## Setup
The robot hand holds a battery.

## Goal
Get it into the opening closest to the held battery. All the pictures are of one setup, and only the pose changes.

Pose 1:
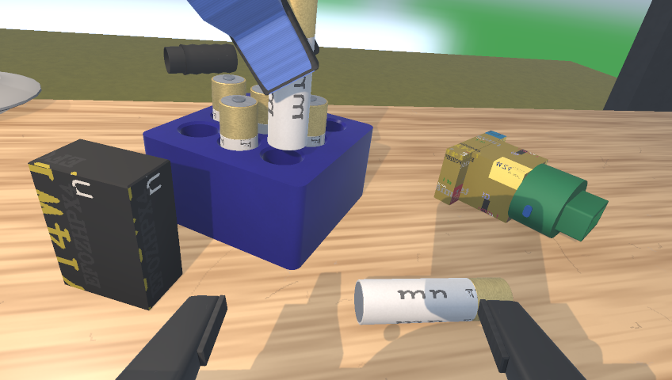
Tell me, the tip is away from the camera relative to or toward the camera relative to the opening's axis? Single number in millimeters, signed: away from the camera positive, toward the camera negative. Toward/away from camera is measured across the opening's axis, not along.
-2.5
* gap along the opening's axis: 7.7 mm

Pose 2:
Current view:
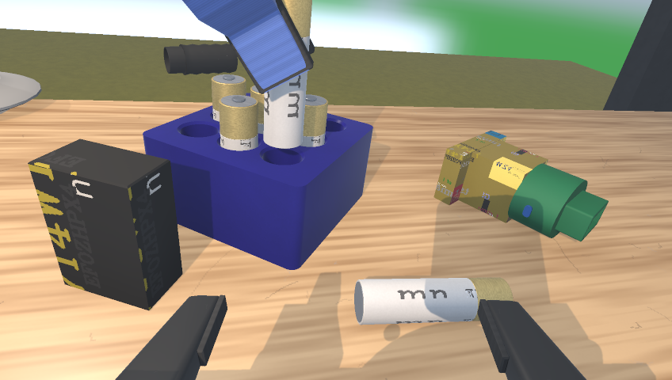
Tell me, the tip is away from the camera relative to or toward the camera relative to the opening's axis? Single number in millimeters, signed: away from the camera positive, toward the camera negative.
0.0
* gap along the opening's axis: 7.3 mm

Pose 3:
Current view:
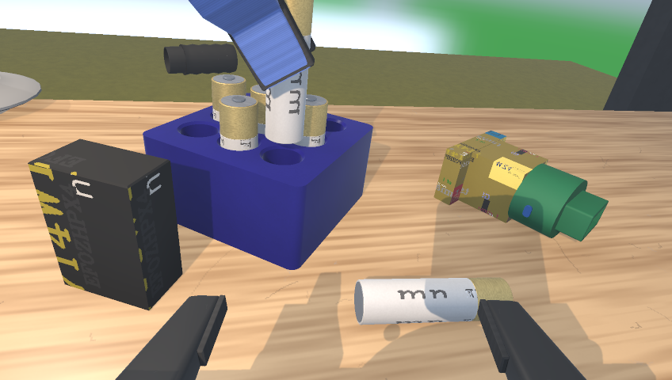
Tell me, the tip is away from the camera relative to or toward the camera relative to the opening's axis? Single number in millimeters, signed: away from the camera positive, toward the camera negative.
5.5
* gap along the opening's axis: 7.4 mm

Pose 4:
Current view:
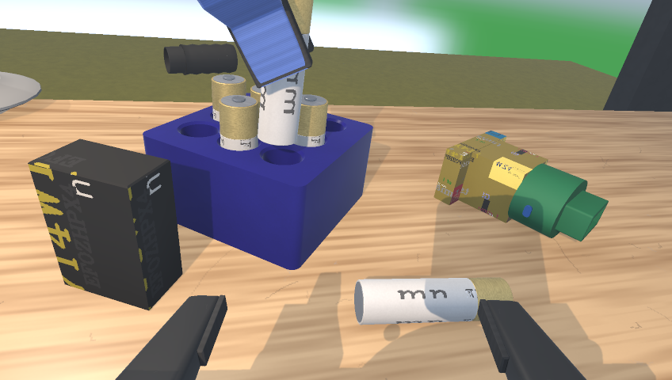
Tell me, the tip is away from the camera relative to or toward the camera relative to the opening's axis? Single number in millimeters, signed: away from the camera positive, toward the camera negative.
-0.1
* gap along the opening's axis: 8.2 mm

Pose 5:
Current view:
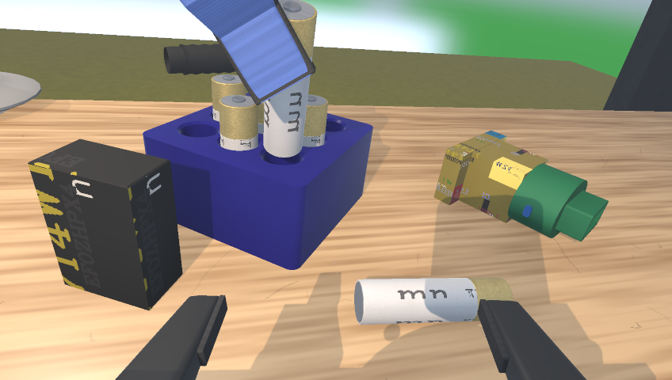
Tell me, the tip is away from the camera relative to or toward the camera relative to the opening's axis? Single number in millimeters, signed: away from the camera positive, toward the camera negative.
-0.4
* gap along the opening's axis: 5.4 mm

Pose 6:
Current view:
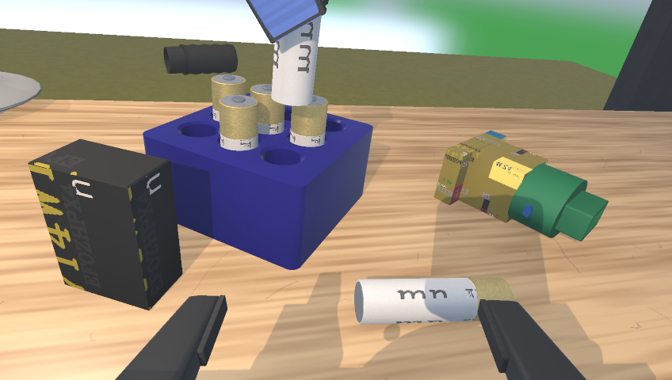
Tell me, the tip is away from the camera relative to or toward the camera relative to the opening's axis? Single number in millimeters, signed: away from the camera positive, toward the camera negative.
1.1
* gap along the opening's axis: 27.2 mm
